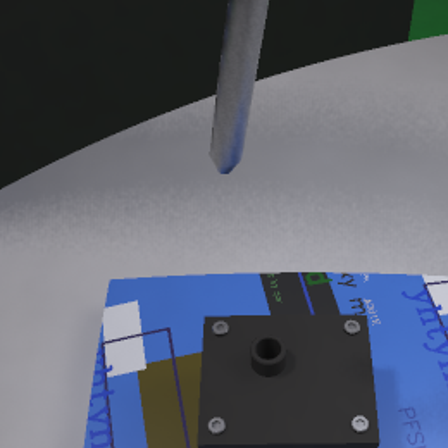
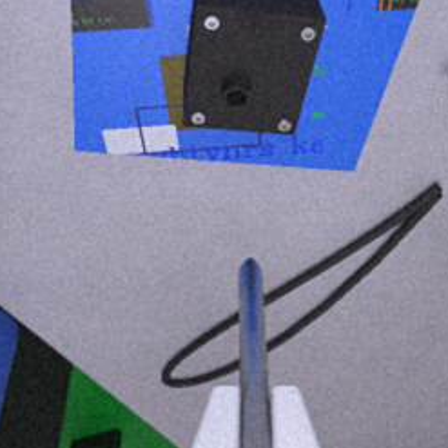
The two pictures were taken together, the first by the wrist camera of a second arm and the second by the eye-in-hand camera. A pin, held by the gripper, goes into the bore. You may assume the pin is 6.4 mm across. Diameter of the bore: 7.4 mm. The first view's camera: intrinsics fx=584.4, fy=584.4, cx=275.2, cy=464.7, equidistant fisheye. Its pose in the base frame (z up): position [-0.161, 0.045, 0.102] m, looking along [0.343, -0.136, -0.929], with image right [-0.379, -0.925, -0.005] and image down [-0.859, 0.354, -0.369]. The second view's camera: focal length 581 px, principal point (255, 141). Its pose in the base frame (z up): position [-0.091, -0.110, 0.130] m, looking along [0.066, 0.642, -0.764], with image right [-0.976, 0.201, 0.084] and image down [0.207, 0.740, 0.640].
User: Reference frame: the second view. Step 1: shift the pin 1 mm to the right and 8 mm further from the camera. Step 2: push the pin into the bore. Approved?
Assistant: No. That move goes the wrong way. Swing the pin's rear end 2° to the right and 10° further from the camera, pivoting on its leading end. Move the pin 1 mm to the right and 8 mm nearer to the camera. Then push it straight in.
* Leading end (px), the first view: (224, 170)
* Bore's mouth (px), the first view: (268, 348)
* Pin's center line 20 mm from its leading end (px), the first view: (236, 83)
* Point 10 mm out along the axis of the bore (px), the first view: (267, 328)
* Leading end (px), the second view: (250, 261)
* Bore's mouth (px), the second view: (236, 99)
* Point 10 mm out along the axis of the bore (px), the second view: (238, 115)
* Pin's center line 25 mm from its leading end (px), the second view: (252, 330)
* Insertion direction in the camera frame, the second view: [-0.08, -0.64, 0.76]
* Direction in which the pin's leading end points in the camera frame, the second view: [-0.03, -0.50, 0.87]
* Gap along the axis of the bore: 67 mm
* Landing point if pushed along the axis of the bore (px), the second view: (236, 115)
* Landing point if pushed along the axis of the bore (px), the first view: (241, 351)

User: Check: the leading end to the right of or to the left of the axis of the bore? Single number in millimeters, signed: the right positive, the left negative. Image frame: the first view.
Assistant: -8

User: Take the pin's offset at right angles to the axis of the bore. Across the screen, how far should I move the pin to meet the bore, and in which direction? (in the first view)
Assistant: 8 mm to the right

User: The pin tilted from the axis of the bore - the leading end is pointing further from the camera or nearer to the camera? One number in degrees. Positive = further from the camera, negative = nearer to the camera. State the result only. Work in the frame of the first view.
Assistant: -4
